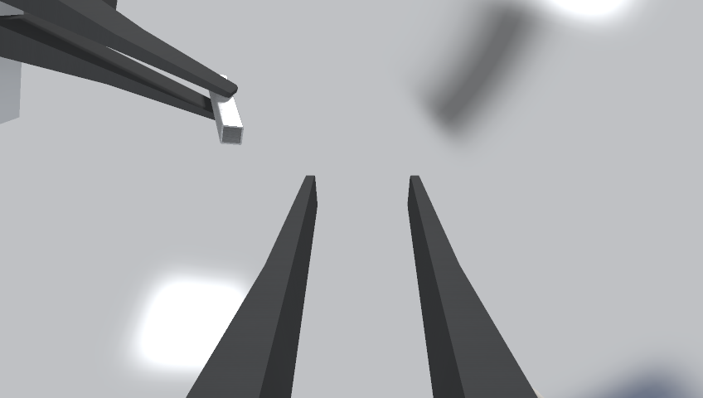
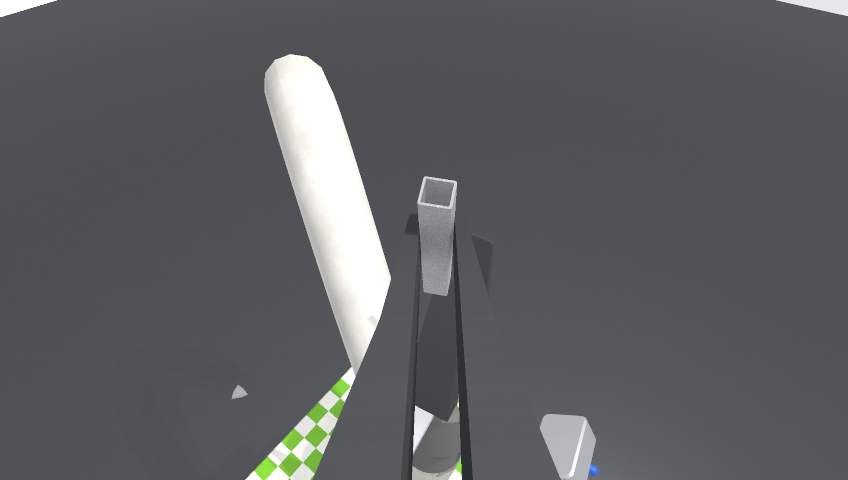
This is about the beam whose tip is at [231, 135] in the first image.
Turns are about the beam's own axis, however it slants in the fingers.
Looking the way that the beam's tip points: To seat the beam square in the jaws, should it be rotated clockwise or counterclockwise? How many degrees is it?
counterclockwise, 11 degrees
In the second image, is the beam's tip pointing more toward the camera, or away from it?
away
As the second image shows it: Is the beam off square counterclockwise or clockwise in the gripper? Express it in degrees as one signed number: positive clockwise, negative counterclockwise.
+11
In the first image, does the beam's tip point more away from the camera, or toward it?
toward
